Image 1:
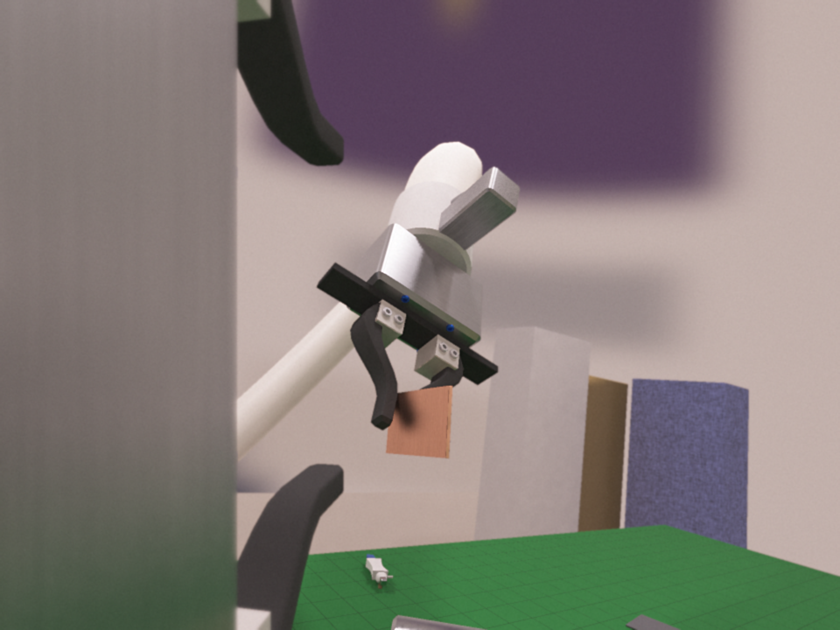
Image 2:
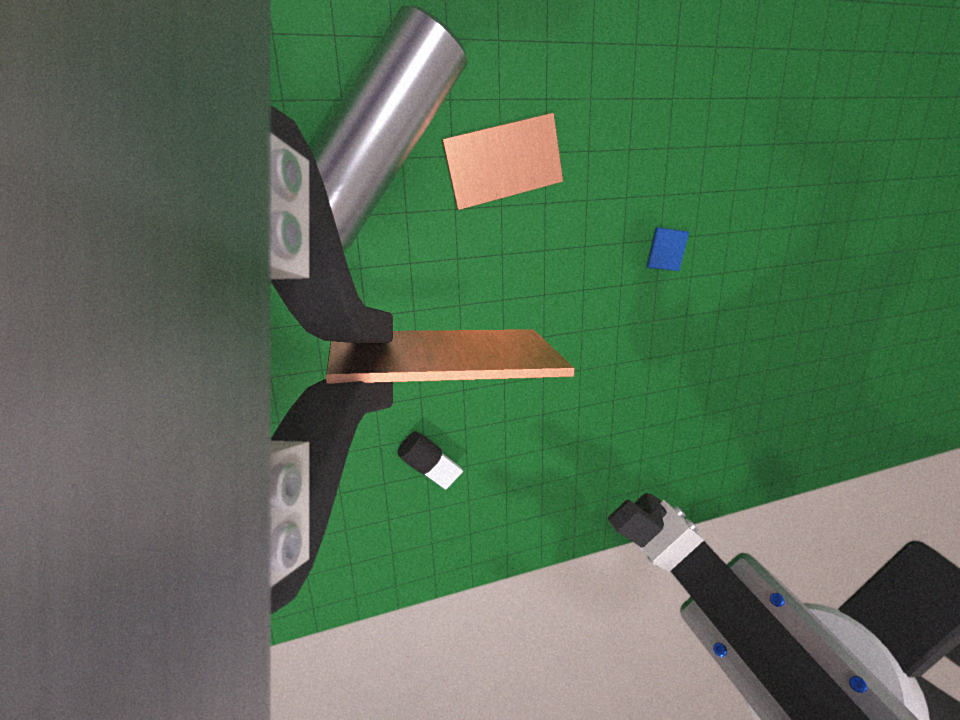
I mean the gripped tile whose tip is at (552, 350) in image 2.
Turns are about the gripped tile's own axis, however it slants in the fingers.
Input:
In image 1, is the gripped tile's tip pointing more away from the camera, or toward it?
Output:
Toward
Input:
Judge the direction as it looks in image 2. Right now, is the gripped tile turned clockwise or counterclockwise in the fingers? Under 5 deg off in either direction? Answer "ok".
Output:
Clockwise
